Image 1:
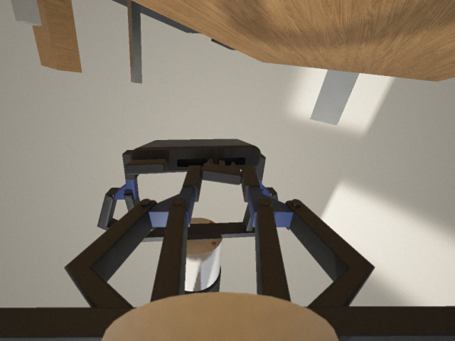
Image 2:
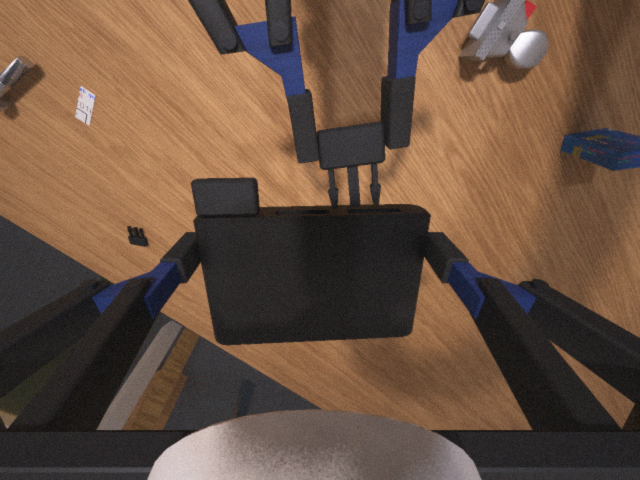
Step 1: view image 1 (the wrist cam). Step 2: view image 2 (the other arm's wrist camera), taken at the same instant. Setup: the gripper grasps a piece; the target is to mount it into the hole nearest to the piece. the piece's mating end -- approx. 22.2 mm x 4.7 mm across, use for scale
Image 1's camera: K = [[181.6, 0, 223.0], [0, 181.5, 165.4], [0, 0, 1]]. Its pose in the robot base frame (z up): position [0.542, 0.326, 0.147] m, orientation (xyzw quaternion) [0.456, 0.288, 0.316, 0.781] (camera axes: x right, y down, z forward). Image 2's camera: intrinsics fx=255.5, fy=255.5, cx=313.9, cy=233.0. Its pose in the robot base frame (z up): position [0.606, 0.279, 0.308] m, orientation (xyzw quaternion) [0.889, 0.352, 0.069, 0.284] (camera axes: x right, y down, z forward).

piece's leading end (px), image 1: [221, 163]
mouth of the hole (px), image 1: [231, 161]
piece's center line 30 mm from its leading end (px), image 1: [221, 176]
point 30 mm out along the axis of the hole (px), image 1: [240, 170]
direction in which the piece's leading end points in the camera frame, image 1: [-0.01, -0.29, 0.96]
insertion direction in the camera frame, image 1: [-0.15, -0.23, 0.96]
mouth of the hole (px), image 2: [373, 210]
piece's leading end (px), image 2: [355, 205]
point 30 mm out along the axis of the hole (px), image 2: [379, 139]
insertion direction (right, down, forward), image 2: [0.01, 0.93, 0.36]
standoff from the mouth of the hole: 2.8 mm
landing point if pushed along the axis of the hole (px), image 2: [354, 211]
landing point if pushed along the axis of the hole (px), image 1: [221, 162]

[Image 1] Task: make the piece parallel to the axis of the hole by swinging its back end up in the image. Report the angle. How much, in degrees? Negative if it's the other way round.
4

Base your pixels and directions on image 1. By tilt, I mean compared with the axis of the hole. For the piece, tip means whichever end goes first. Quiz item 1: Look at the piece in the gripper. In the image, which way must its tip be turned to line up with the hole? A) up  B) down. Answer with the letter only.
B

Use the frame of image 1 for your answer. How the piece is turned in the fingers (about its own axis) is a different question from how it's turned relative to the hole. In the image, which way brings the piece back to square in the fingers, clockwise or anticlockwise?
anticlockwise

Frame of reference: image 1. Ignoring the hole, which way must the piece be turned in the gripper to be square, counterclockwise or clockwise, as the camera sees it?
It must be turned counterclockwise in the gripper.

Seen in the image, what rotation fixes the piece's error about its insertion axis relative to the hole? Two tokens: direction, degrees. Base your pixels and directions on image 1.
anticlockwise 9

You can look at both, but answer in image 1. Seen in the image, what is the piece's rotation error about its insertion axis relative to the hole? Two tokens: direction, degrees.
clockwise 9
